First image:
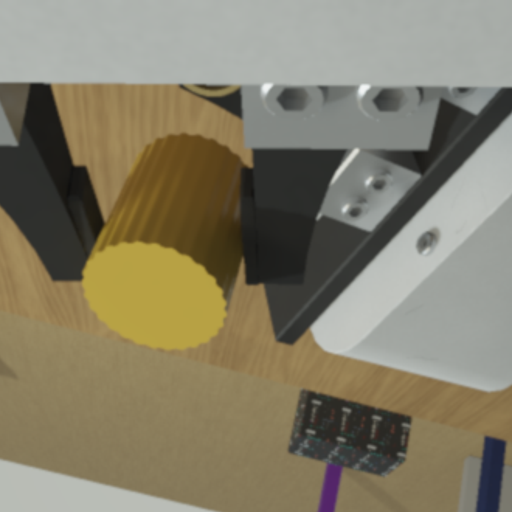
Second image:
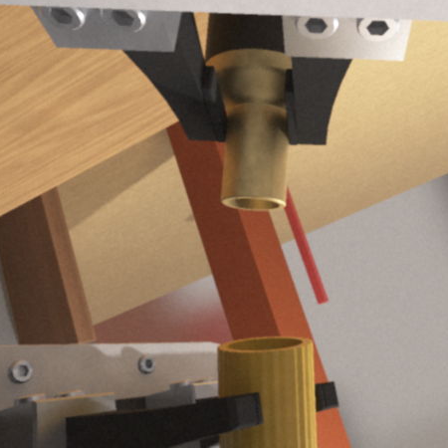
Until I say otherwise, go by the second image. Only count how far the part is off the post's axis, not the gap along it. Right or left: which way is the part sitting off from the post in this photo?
right

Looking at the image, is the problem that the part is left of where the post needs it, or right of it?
It's right of it.

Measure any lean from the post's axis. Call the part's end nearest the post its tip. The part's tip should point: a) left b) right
b

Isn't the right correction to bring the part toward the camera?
No

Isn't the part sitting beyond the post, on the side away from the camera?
No

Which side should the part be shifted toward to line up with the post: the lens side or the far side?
the far side

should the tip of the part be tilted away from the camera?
yes
